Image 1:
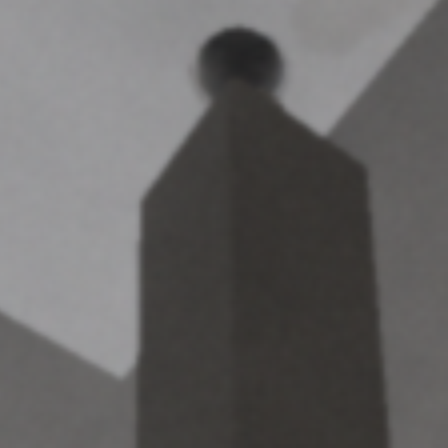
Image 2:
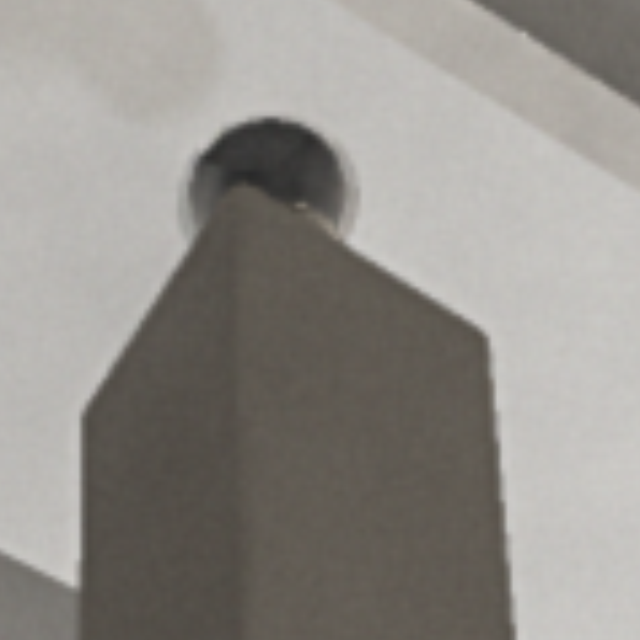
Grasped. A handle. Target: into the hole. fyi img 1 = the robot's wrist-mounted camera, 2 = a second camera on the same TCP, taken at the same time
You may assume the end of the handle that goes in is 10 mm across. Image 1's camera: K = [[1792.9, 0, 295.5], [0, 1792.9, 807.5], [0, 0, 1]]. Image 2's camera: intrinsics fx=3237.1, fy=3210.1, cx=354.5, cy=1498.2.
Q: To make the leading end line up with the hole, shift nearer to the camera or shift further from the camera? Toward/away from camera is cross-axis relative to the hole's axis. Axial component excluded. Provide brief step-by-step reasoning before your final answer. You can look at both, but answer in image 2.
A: Image 2: leading end at (280, 264), hole at (268, 201)
Image 1: leading end at (250, 122), hole at (239, 72)
Let g be the gap along the axis, d the offset away from image 2's camera, and s the offset to the right in image 2
s ≈ -0.2 mm
In image 2 it looks 4.2 mm out along the axis: 0.45 g + 0.89 d = 4.2
In image 1 it looks 1.6 mm across the axis (right is positive): -0.98 d + 0.18 s = 1.6
Solving: g = 12.6 mm, d = -1.7 mm
=> Further
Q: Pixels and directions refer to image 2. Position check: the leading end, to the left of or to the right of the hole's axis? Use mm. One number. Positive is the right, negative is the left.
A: -0.2
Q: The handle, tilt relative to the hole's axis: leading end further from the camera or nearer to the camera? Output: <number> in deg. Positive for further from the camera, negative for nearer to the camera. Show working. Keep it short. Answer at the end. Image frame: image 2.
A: Leading end at (280, 264)
30 mm back along its center line: (288, 486)
If it were straight, that would be at (330, 493)
The difference has a component of 15.8 px nearer to the camera
At about 13.89 px/mm, that's 15.8 / 13.89 = 1.1 mm
Its rear end leans asin(1.1 / 30) = 2° that way, so its leading end points further from the camera
=> 2
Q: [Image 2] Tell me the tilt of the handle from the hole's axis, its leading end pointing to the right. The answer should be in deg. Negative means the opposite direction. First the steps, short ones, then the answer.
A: Leading end at (280, 264)
30 mm back along its center line: (288, 486)
If it were straight, that would be at (330, 493)
The difference has a component of 40.2 px to the left
At about 15.73 px/mm, that's 40.2 / 15.73 = 2.6 mm
Its rear end leans asin(2.6 / 30) = 5° that way, so its leading end points to the right
=> 5
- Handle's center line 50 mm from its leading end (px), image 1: (258, 344)
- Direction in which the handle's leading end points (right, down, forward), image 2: [-0.03, -0.73, 0.68]
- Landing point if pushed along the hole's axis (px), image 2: (261, 181)
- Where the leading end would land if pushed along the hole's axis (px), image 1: (251, 69)
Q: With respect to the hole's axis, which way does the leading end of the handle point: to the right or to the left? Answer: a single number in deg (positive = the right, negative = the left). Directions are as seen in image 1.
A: -1
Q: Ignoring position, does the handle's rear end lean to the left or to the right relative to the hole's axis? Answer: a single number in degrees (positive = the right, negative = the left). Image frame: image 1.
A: 1
